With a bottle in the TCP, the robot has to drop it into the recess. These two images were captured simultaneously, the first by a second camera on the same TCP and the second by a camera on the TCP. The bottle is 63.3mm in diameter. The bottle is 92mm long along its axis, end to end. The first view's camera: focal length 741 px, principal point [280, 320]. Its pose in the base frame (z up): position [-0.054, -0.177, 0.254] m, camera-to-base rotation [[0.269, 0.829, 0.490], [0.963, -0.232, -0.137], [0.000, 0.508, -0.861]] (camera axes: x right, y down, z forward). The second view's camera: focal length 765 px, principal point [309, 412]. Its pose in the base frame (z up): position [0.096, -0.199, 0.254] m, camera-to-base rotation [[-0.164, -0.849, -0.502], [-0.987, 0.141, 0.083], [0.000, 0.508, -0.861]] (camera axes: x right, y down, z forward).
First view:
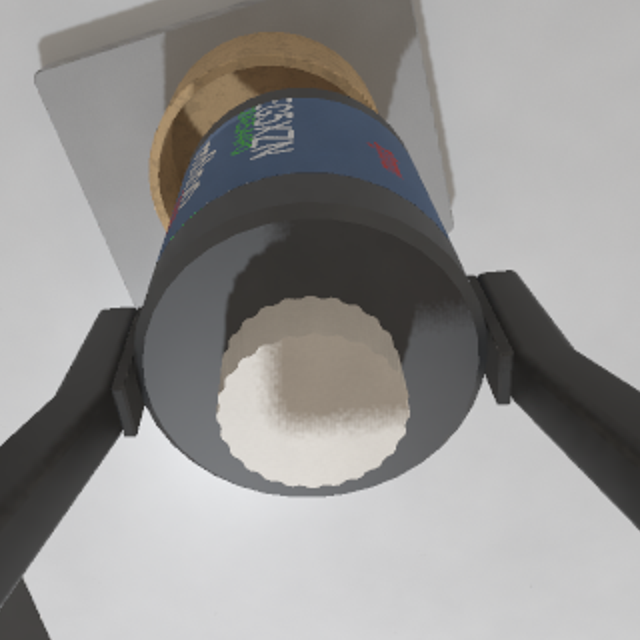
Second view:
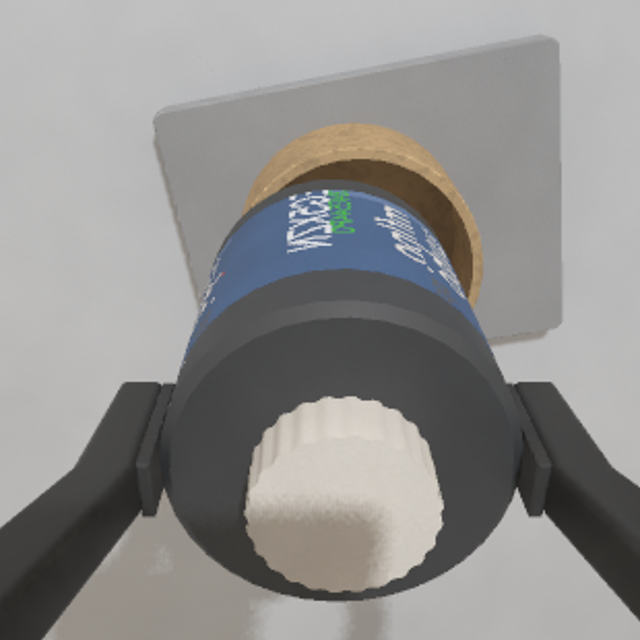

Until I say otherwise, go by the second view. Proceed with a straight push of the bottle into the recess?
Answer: No. Move the bottle 8 mm right and 2 mm away from the camera. Then slide it straight in.
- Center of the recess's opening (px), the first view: [271, 182]
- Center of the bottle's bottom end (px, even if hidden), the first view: [300, 204]
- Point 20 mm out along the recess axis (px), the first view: [270, 208]
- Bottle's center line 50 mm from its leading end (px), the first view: [305, 293]
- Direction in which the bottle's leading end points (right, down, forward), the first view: [0.00, -0.51, 0.86]
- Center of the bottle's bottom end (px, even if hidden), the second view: [330, 299]
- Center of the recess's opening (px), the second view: [356, 277]
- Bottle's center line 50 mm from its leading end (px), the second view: [336, 391]
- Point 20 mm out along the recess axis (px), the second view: [360, 305]
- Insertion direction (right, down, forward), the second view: [0.00, -0.51, 0.86]
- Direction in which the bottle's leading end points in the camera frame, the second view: [0.00, -0.51, 0.86]
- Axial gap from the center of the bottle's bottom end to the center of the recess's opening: 18 mm
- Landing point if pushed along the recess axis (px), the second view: [329, 275]
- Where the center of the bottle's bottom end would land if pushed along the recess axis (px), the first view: [298, 181]
